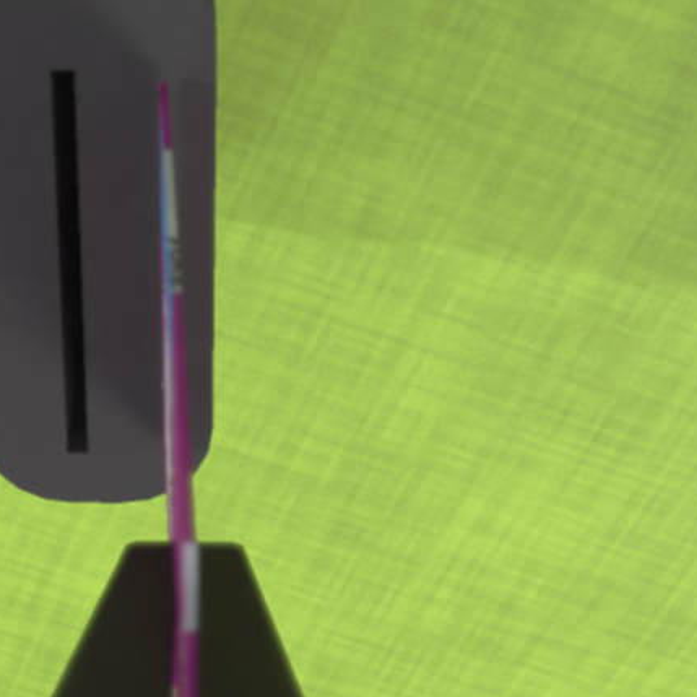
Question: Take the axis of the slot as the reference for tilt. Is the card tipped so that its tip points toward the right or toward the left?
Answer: Its tip points toward the left.

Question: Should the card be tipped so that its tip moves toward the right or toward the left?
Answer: Its tip should move toward the right.

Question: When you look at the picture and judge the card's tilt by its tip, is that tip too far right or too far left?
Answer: The tip is too far left.

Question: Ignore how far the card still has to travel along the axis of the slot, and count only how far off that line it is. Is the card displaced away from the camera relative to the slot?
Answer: No

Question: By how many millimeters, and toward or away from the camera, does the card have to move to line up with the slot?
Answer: 1 mm away from the camera.

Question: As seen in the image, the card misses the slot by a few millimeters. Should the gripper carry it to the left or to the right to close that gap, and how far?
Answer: To the left, 12 mm

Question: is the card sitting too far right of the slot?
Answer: yes

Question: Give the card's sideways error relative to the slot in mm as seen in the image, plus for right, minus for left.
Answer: +12 mm
